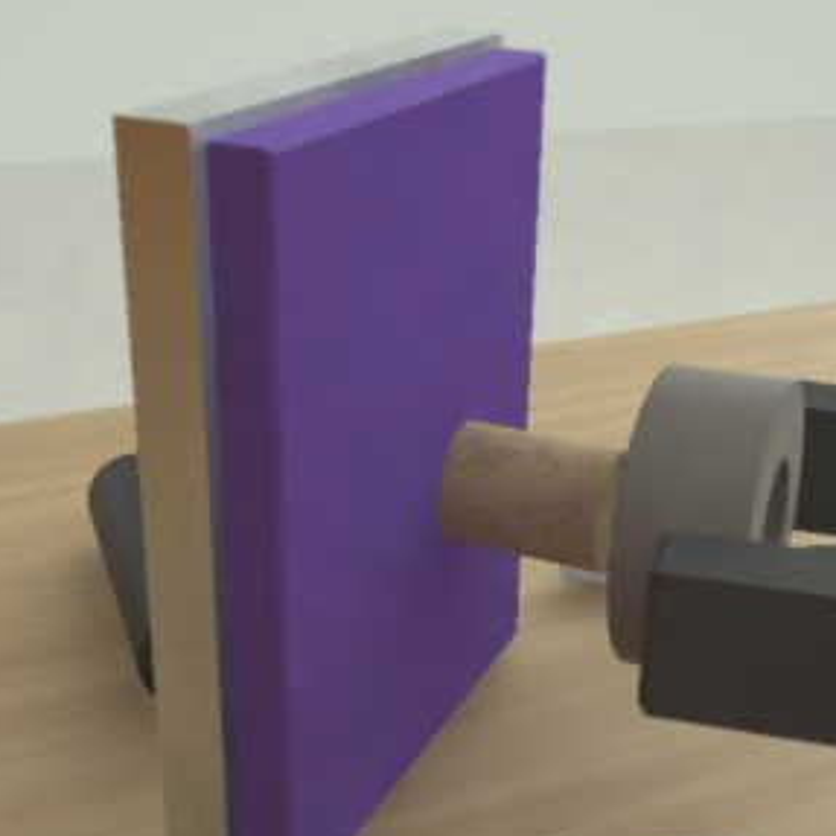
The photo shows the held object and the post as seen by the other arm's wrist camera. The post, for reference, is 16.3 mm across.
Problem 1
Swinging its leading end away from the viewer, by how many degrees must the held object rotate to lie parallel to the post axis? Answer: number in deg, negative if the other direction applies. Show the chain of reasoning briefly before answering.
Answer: If it were straight, the held object would be seen about 77° from end-on
It's seen about 78° from end-on
Its tail end leans 78 - 77 = 1° away from the viewer, so its leading end points toward the viewer
So: +1
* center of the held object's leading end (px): (650, 513)
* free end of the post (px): (614, 512)
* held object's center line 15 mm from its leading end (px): (767, 532)
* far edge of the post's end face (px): (629, 515)
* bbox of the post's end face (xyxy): [593, 450, 634, 573]
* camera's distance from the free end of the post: 18.5 cm
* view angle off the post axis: 75 degrees
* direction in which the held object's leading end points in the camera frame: [-0.93, -0.16, 0.33]
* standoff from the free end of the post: 4.9 mm
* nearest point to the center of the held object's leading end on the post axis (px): (651, 520)
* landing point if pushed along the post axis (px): (613, 505)
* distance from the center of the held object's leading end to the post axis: 1.6 mm
